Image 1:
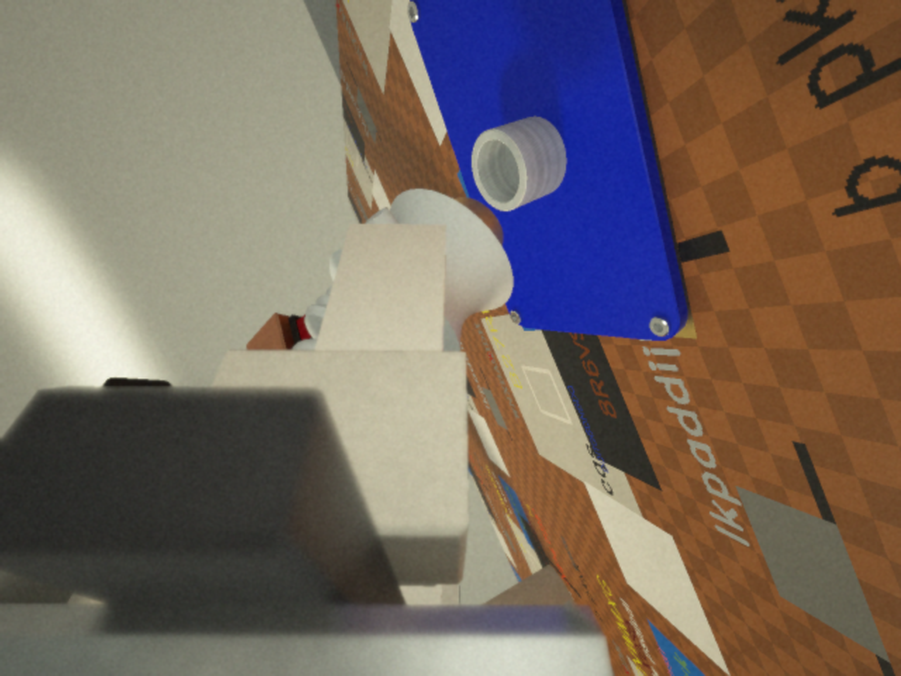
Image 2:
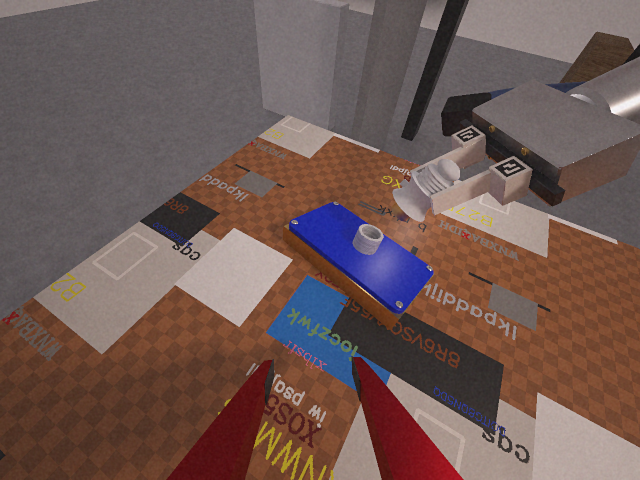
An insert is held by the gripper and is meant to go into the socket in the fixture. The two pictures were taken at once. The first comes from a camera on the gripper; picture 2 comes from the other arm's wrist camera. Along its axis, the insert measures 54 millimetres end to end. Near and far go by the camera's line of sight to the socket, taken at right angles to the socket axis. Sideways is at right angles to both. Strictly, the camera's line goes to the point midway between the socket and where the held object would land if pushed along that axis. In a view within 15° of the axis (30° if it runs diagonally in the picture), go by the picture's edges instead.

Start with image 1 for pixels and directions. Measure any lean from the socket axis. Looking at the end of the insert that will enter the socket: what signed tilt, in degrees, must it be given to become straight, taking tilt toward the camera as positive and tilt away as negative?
7°

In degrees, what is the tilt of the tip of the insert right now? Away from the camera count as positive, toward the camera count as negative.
+7°

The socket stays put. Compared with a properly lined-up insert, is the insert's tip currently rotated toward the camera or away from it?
The tip is rotated 7° away from the camera.

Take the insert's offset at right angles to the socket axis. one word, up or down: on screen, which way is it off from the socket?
down

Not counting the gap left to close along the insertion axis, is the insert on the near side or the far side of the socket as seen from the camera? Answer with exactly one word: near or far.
near

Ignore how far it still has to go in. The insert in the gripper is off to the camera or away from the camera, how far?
To the camera, 12 mm.

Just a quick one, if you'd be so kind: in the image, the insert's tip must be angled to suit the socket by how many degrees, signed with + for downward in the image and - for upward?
+18°

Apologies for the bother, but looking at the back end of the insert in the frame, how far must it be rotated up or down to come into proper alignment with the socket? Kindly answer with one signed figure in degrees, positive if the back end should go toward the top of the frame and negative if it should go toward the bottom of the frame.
+18°

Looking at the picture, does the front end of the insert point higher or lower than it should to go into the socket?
higher
